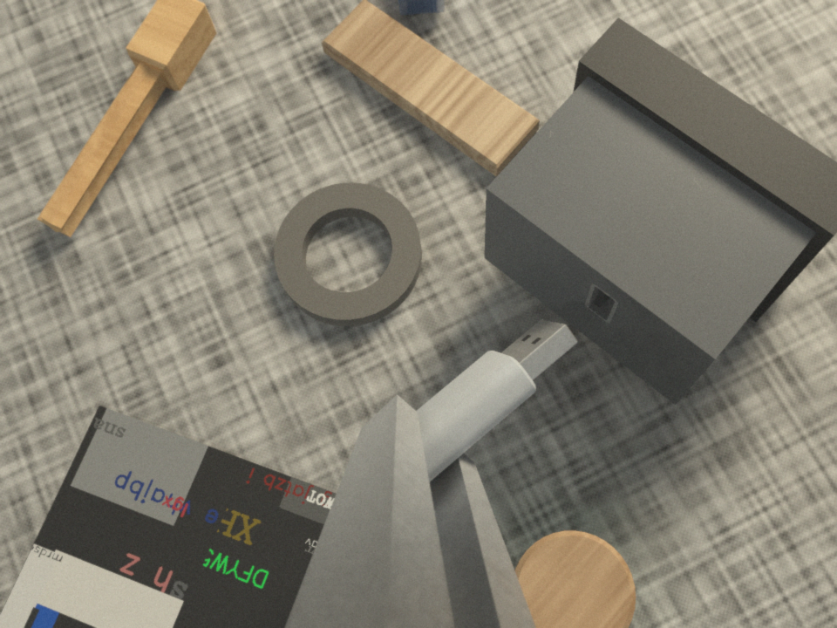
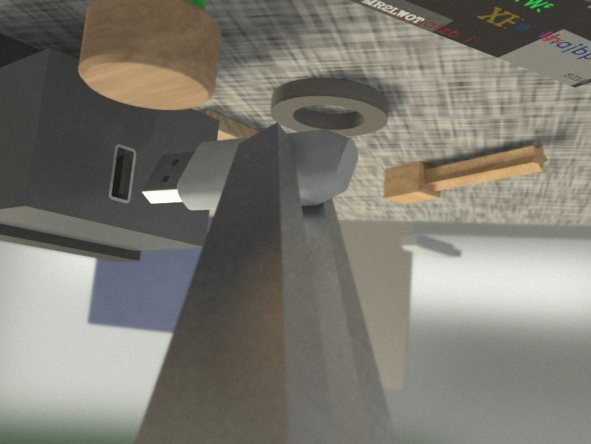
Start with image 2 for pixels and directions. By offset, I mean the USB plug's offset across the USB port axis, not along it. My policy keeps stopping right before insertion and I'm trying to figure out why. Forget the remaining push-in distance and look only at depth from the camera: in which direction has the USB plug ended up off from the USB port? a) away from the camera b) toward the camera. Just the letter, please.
a

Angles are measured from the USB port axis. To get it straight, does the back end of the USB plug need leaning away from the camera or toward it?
Toward the camera

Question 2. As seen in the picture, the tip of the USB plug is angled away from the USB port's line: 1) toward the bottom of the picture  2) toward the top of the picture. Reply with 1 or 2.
2

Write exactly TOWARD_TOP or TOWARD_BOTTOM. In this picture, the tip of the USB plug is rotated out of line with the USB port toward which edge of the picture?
TOWARD_TOP

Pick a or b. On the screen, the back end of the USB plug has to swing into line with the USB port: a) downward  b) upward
b

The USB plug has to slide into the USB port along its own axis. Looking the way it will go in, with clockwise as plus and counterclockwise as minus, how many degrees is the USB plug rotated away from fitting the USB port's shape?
+29°

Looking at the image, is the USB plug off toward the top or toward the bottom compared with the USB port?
It's off toward the bottom of the image.

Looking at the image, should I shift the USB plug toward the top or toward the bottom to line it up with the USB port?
Shift it toward the top of the image.
